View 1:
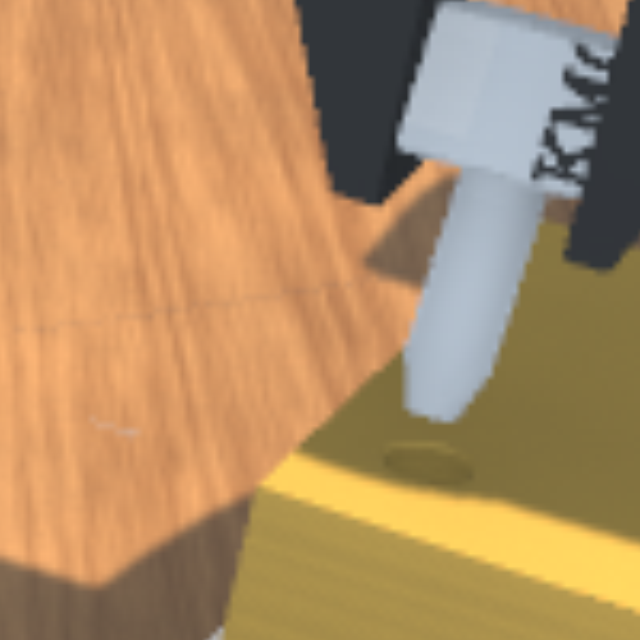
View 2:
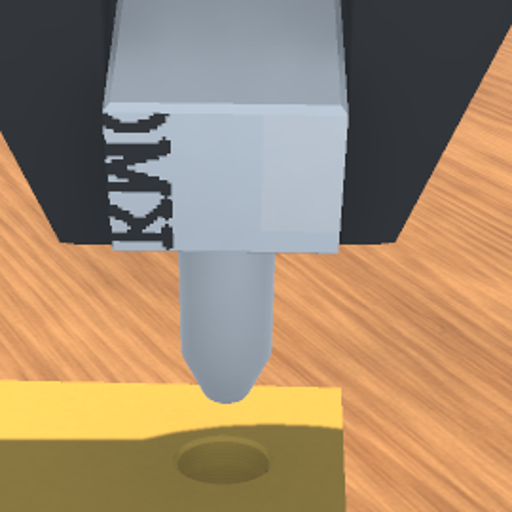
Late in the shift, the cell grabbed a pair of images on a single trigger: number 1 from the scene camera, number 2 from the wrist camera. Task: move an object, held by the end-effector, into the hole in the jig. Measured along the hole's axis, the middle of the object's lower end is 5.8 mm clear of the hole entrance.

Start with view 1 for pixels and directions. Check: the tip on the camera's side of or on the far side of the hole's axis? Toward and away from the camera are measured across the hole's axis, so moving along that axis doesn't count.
Camera's side
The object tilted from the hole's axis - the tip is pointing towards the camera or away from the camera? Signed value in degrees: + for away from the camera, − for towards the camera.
-17.7
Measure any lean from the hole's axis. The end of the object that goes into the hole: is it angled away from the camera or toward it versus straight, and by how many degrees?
Toward the camera, 17.7°
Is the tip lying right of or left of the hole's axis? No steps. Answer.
Left
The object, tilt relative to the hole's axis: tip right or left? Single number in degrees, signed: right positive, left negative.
-3.5
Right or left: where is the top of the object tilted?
right
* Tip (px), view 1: (430, 415)
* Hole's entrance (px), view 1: (428, 462)
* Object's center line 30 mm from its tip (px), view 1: (538, 76)
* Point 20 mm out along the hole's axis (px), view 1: (481, 255)
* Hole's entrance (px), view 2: (223, 459)
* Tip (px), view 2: (226, 386)
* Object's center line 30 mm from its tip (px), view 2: (227, 95)
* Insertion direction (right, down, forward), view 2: [0.00, 0.88, 0.47]
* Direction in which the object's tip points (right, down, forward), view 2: [0.00, 0.69, 0.72]
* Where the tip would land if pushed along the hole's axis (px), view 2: (226, 443)
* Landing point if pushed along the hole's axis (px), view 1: (416, 474)
